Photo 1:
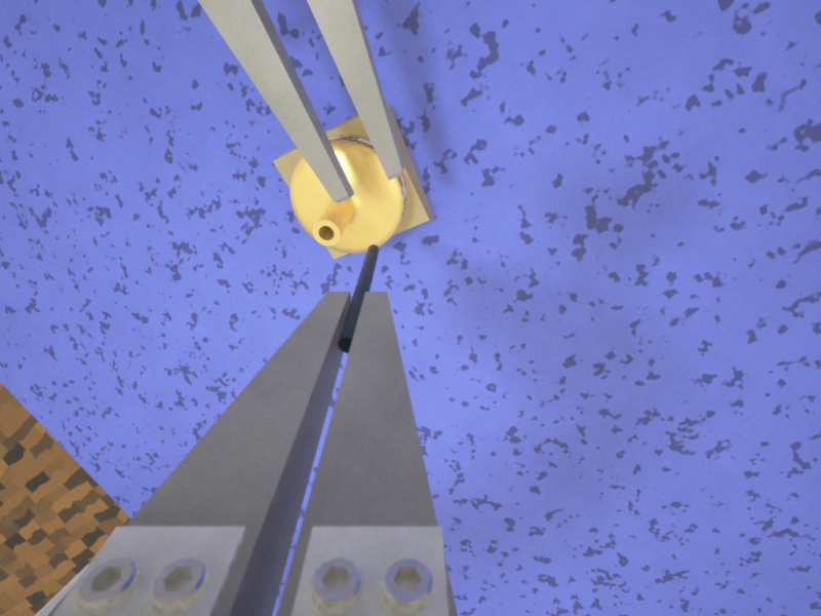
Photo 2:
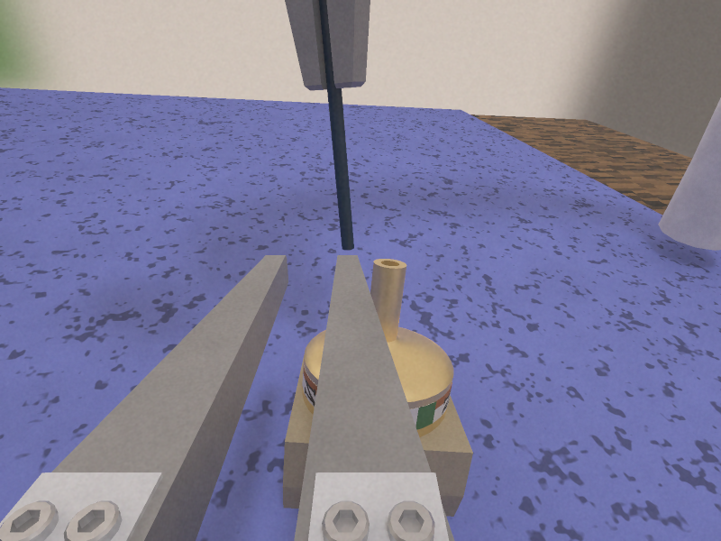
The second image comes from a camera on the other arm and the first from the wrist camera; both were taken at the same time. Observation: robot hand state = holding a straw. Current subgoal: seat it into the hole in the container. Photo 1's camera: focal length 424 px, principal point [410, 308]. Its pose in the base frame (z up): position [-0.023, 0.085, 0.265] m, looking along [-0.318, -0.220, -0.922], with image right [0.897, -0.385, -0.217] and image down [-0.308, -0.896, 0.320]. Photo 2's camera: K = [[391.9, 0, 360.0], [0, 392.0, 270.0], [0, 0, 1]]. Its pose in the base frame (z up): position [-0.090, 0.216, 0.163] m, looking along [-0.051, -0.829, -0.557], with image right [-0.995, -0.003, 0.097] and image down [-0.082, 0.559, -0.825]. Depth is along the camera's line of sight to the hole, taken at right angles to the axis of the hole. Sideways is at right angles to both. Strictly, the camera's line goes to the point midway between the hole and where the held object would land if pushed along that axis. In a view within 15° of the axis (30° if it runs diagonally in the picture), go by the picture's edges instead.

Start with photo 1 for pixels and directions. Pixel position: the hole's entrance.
[326, 233]

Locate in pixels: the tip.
[373, 249]

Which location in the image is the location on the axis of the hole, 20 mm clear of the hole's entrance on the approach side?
[314, 252]

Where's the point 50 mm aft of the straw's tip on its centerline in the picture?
[362, 289]

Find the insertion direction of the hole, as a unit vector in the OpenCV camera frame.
[0.10, -0.56, 0.82]

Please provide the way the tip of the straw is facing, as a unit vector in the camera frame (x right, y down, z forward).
[0.00, -0.41, 0.91]

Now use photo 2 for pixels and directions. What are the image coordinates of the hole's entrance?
[390, 263]

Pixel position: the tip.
[348, 248]

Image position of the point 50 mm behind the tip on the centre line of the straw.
[337, 123]

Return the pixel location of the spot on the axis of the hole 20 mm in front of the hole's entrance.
[396, 212]

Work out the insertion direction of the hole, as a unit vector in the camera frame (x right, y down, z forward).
[-0.09, 0.95, 0.30]

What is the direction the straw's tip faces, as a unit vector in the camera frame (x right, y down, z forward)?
[0.07, 0.91, 0.41]

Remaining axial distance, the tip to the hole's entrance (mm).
0.6 mm

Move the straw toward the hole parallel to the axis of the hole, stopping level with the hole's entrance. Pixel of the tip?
[347, 249]

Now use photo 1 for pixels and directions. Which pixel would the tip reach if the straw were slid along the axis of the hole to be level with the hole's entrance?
[373, 249]

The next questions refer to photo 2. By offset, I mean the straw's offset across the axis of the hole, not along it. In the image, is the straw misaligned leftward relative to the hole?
Yes

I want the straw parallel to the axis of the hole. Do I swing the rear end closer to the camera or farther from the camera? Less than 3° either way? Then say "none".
Farther

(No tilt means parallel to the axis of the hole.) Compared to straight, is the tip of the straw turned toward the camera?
No

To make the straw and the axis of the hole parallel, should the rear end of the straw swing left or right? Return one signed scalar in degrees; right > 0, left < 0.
9

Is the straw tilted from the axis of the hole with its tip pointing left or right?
Right

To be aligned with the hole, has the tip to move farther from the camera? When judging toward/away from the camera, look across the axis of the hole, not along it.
No

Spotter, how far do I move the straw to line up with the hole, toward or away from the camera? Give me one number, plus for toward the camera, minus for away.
+14.7 mm
